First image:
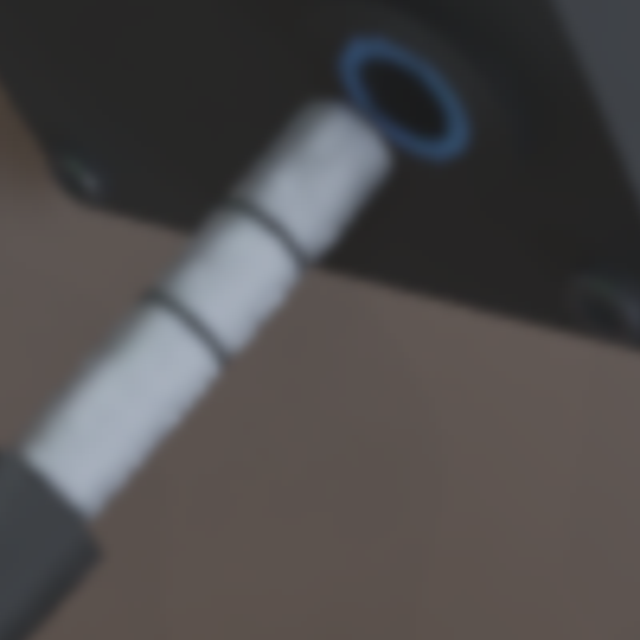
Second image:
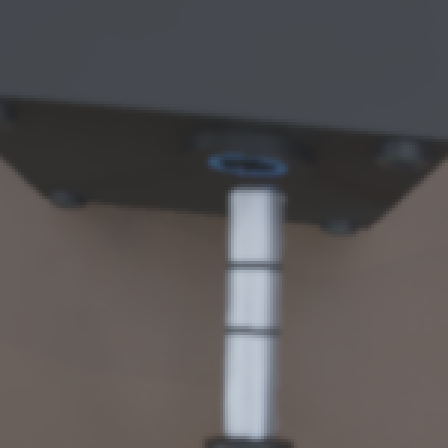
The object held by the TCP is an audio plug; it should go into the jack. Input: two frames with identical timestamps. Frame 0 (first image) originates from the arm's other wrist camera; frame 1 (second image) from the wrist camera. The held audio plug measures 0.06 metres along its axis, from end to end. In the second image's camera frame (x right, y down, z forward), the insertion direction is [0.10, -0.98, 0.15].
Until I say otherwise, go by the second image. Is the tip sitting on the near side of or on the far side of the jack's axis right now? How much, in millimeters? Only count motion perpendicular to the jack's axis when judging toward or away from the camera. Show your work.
The second image: tip at (257, 186), jack at (247, 165)
The first image: tip at (356, 128), jack at (404, 99)
Let g be the gap along the axis, d the offset away from the second image's camera, and s the offset to the right in the second image
s ≈ 1.4 mm
In the second image it looks 2.4 mm out along the axis: 0.98 g + 0.21 d = 2.4
In the first image it looks -1.0 mm across the axis (right is positive): -0.61 d + 0.79 s = -1.0
Solving: g = 1.7 mm, d = 3.5 mm
Answer: Far side, 3.5 mm

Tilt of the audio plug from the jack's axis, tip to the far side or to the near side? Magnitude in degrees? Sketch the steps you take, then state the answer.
If it were straight, the audio plug would be seen about 79° from end-on
It's seen about 82° from end-on
Its tail end leans 82 - 79 = 3° to the far side, so its tip points to the near side
Answer: Near side, 3°

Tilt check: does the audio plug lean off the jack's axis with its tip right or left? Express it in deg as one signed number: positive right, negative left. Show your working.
Tip at (257, 186)
20 mm back along its center line: (251, 356)
If it were straight, that would be at (241, 356)
The difference has a component of 10.9 px right
At about 8.6 px/mm, that's 10.9 / 8.6 = 1.3 mm
Its tail end leans asin(1.3 / 20) = 4° that way, so its tip points left
Answer: -4

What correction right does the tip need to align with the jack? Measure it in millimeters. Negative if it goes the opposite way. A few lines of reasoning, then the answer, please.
Tip at (257, 186), jack at (247, 165)
Gap along the axis ≈ 1.7 mm
Pushed straight in, it lands at (259, 172)
Its miss has a component of 11.9 px right
Scale that way ≈ 8.57 px/mm
Offset = 11.9 / 8.57 = 1.4 mm
Answer: -1.4

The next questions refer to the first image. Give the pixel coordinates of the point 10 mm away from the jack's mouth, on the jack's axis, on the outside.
(304, 213)

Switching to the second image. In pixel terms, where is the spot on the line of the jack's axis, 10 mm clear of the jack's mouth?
(239, 251)

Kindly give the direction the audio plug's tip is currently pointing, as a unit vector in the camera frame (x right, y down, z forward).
[0.03, -0.99, 0.11]

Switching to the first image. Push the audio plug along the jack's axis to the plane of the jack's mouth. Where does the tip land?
(372, 110)
